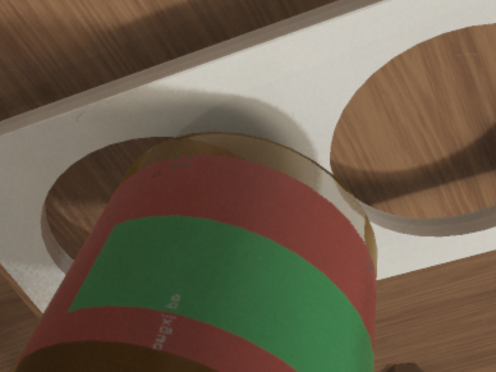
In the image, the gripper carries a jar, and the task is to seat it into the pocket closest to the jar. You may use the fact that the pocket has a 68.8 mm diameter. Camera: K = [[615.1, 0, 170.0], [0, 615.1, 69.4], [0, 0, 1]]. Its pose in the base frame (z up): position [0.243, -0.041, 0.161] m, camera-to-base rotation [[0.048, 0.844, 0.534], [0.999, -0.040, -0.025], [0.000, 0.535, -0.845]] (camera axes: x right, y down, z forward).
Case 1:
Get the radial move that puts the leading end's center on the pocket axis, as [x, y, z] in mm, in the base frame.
[12.6, -20.4, 0.0]
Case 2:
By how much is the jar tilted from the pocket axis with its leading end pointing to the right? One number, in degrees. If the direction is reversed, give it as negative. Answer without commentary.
+18
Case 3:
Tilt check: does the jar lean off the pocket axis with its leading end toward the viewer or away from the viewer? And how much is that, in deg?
away, 3 deg
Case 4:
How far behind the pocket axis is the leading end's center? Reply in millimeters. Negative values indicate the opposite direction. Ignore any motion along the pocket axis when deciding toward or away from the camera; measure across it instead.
-12.4
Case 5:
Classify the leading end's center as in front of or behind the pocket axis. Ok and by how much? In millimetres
in front, 12.4 mm
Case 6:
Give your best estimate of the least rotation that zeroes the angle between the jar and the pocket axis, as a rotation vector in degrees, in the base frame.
[-18, 3, 0]
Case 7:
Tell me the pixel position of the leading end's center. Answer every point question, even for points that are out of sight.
(240, 235)
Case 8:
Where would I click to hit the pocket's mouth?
(162, 232)
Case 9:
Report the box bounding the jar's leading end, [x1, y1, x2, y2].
[126, 134, 368, 321]
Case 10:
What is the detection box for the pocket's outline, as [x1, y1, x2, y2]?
[41, 136, 284, 309]
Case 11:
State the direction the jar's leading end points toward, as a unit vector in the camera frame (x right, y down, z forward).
[0.30, -0.48, 0.82]
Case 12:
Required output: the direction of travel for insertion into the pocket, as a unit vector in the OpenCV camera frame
[0.00, -0.53, 0.85]
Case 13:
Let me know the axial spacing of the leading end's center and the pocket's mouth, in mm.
13.7 mm
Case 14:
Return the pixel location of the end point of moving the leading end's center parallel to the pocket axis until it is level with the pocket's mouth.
(235, 196)
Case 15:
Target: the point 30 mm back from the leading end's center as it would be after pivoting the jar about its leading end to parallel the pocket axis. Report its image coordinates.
(254, 344)
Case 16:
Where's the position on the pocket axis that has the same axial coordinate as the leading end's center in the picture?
(162, 271)
